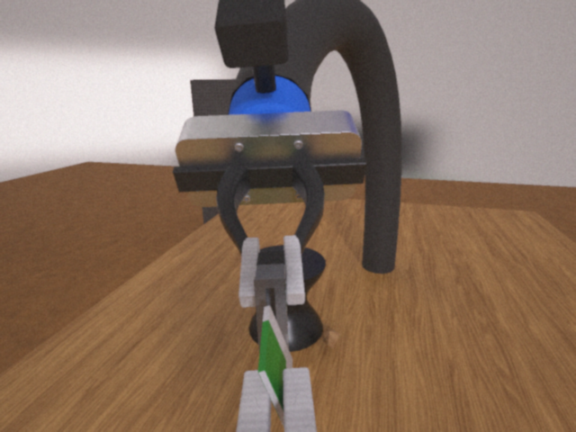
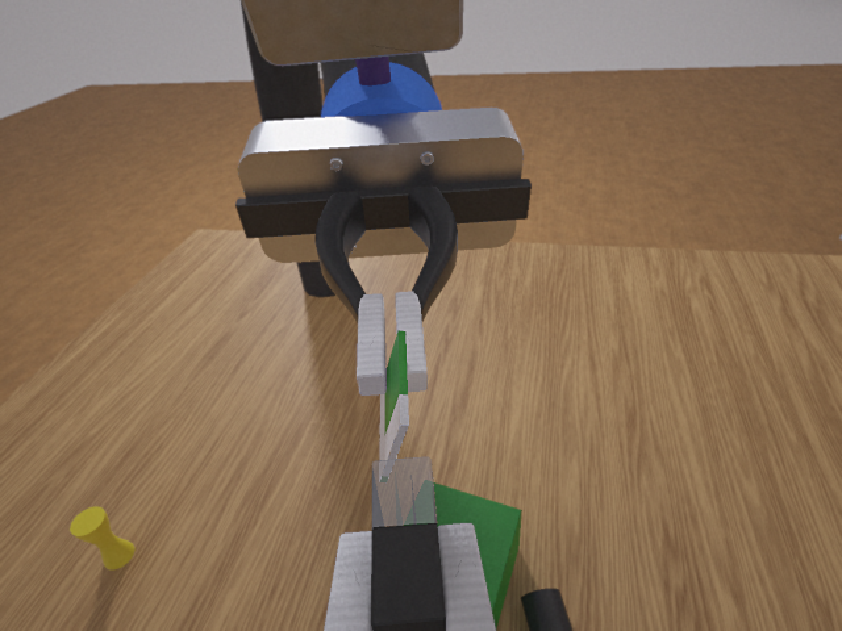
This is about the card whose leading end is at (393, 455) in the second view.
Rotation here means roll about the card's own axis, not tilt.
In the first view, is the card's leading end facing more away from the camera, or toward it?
away

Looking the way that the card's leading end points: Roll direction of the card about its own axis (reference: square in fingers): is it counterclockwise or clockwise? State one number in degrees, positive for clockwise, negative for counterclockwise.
-17.0
